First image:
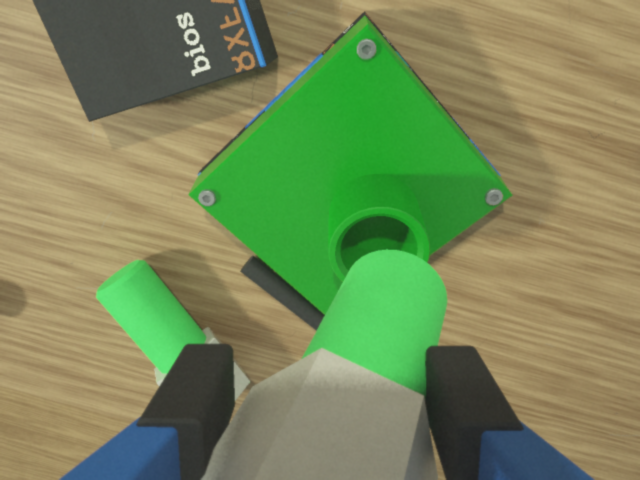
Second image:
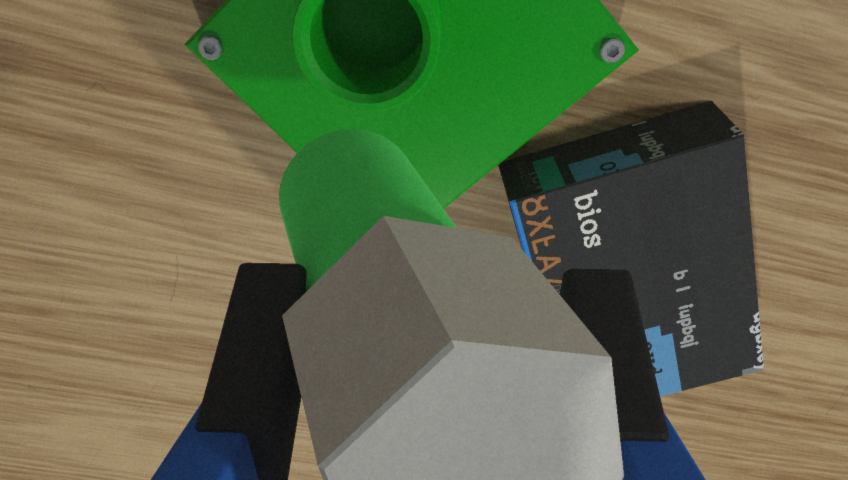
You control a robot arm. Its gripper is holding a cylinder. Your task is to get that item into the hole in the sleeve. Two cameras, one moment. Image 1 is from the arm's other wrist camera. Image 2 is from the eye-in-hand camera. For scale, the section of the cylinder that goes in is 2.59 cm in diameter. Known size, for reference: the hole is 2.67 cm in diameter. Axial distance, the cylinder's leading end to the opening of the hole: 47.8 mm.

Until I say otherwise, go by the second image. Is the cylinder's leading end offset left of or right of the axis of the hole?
Right

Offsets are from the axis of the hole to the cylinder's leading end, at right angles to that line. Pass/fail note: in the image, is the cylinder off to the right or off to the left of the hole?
Off to the right

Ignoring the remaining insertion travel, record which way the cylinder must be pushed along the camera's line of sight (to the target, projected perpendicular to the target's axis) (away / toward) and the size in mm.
Toward, 16.3 mm

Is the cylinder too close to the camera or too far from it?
Too far

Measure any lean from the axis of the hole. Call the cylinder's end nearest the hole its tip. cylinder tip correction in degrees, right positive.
16.7
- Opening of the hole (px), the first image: (379, 253)
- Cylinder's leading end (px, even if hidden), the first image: (396, 291)
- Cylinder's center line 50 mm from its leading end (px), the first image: (340, 439)
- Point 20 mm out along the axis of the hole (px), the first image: (384, 285)
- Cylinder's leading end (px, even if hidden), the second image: (346, 190)
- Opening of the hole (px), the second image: (365, 41)
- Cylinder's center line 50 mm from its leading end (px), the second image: (418, 338)
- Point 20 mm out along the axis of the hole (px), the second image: (357, 62)
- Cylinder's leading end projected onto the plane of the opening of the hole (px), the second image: (367, 112)
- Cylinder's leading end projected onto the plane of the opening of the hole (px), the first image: (381, 207)
